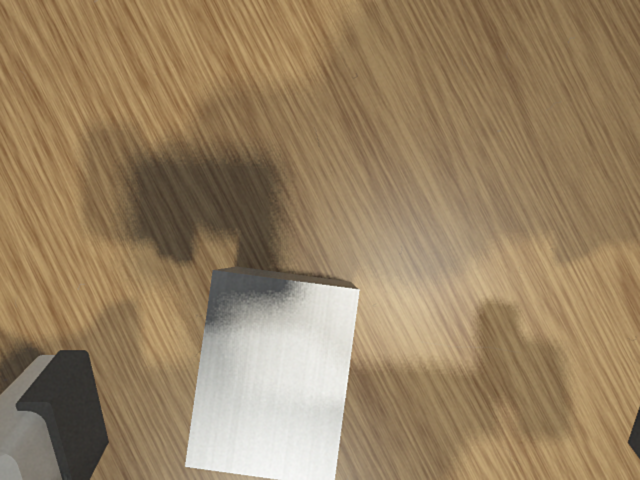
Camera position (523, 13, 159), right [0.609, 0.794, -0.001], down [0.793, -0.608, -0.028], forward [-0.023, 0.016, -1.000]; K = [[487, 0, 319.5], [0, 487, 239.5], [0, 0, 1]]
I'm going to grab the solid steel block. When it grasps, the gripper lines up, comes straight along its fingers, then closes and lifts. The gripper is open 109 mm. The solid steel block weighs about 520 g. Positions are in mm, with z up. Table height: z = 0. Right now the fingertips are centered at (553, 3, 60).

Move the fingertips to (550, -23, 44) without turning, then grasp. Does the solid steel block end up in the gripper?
No.

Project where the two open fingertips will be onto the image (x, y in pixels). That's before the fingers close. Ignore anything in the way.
(35, 434) and (500, 434)
